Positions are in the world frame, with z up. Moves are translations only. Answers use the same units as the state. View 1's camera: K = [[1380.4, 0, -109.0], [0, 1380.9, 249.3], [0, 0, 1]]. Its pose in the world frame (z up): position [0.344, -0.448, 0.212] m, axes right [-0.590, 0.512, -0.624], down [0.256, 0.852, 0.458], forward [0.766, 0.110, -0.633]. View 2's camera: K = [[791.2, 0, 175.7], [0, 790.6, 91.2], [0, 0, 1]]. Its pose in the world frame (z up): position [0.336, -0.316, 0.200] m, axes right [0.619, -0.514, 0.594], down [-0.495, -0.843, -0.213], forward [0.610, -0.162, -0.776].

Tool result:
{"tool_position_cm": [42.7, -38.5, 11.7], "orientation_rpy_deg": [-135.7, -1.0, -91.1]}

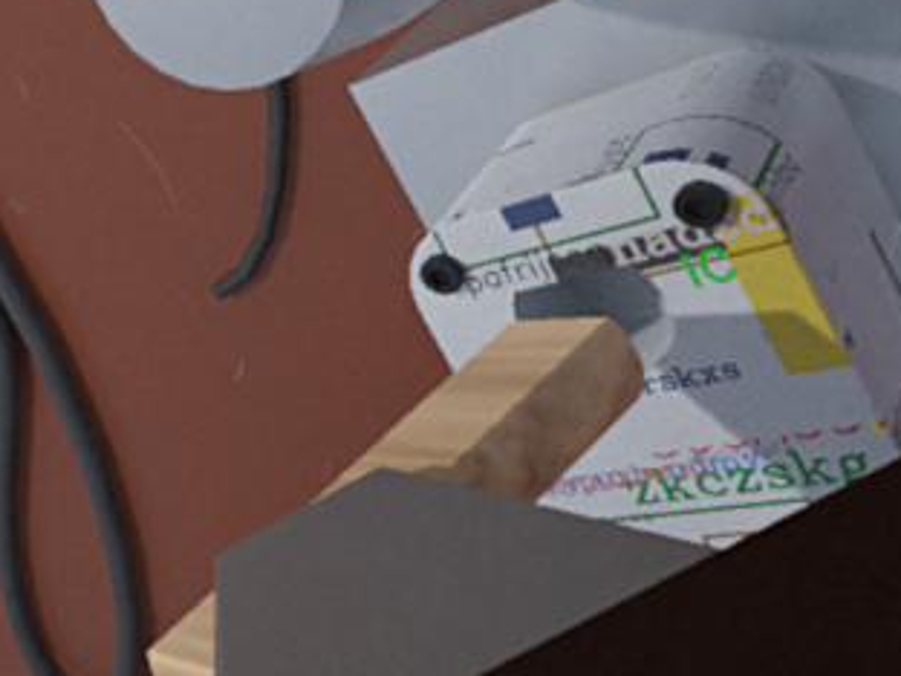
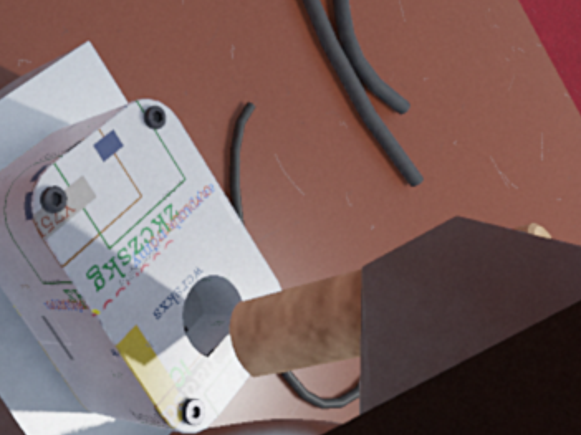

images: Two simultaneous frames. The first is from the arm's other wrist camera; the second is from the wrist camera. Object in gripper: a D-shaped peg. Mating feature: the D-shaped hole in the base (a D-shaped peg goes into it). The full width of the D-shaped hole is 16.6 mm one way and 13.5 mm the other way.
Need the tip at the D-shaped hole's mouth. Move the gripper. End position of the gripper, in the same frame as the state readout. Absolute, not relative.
[43.1, -38.3, 10.4]
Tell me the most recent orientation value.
[-135.7, -1.0, -91.1]
